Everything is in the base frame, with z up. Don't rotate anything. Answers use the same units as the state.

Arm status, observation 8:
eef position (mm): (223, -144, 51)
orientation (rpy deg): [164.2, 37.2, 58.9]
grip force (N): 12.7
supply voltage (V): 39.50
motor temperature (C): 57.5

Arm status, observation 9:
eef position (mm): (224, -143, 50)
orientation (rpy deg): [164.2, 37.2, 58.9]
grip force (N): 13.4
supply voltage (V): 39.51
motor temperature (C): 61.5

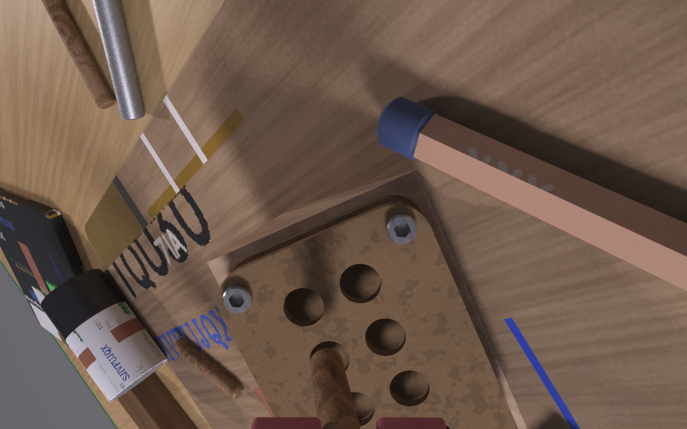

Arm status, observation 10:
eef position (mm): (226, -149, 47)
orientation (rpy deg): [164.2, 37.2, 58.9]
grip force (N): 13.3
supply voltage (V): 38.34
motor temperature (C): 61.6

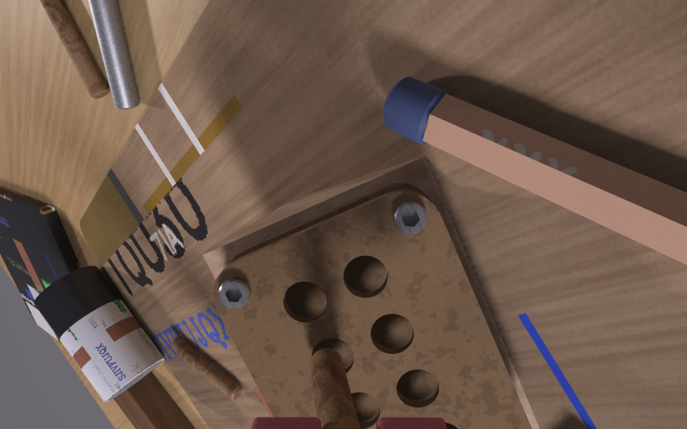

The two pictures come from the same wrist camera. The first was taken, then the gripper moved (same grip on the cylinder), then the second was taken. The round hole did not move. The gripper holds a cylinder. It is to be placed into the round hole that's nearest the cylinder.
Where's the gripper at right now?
(226, -149, 47)
